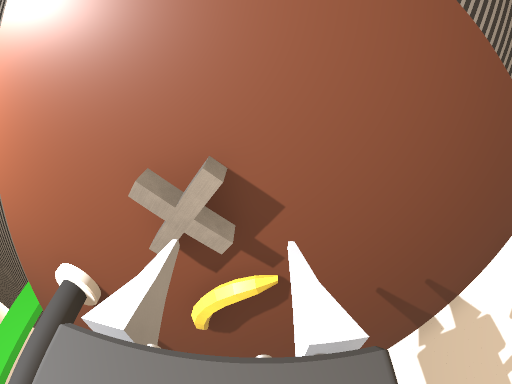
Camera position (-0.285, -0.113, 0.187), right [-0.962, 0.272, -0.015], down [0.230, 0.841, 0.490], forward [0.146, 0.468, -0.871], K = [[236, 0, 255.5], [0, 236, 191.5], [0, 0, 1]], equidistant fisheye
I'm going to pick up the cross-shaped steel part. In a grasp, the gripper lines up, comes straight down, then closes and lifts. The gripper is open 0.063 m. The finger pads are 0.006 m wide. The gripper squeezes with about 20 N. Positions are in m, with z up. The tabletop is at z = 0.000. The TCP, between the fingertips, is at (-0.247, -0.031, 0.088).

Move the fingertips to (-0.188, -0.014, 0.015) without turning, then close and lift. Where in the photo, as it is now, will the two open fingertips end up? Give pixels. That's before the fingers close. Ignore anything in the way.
(155, 214) and (219, 216)

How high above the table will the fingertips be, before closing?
0.015 m

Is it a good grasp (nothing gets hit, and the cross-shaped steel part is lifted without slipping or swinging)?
Yes

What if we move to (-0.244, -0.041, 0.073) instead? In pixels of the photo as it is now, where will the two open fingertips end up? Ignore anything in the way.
(175, 215) and (277, 216)

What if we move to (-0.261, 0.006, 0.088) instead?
(223, 279) and (318, 278)

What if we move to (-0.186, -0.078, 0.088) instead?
(72, 198) and (154, 199)

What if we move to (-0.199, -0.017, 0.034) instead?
(156, 222) and (227, 224)
